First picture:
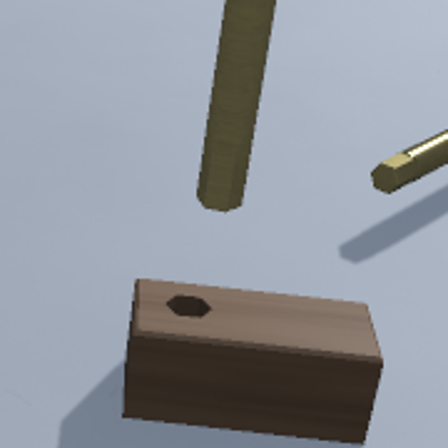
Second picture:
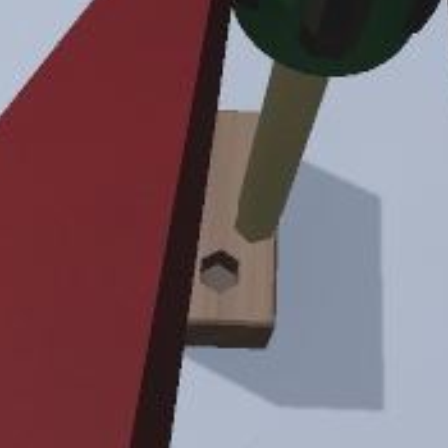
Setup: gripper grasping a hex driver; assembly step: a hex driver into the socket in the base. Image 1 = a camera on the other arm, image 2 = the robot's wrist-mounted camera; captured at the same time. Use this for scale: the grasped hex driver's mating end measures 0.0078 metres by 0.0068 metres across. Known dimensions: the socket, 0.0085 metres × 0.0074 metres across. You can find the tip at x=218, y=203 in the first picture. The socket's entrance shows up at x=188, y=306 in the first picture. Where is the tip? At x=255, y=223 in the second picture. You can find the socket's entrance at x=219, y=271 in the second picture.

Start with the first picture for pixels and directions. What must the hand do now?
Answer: Twist the hex driver 12.5° anticlockwise, as seen from its top. Shift the hex driver 2 mm to the left and 4 mm further from the camera. Then guide it straight in.
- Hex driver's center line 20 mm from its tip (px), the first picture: x=236, y=90
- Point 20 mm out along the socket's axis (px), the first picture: x=204, y=205
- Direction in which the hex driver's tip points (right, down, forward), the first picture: [-0.08, 0.88, 0.46]
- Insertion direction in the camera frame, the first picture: [-0.08, 0.88, 0.46]
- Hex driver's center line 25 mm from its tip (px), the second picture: x=270, y=171
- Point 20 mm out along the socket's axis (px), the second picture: x=228, y=237
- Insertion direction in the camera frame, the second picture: [-0.16, 0.52, 0.84]
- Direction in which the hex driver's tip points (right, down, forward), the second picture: [-0.16, 0.52, 0.84]
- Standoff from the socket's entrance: 23 mm
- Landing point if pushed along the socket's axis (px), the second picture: x=243, y=262
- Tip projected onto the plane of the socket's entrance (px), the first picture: x=200, y=319
